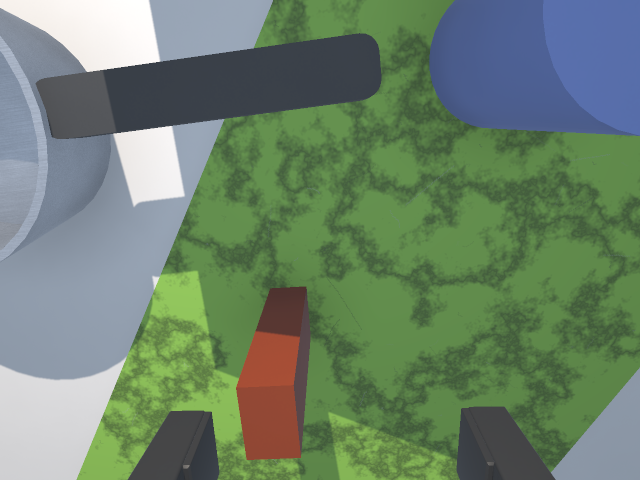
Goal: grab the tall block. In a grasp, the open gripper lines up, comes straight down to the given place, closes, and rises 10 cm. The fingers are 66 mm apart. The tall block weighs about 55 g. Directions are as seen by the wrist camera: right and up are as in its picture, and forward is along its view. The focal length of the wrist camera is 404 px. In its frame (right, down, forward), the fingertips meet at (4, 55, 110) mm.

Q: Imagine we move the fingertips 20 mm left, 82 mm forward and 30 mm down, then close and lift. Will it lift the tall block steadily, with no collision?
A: No

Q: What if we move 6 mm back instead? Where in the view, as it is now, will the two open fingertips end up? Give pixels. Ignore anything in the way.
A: (210, 453) and (466, 450)

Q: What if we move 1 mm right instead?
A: (218, 441) and (460, 439)

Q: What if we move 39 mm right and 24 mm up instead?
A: (357, 355) and (601, 351)

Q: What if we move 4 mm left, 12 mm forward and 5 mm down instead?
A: (214, 438) and (432, 436)

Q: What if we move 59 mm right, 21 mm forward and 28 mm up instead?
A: (413, 323) and (619, 319)

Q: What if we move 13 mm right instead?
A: (263, 441) and (506, 439)

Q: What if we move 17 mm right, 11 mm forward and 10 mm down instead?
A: (281, 458) and (502, 455)
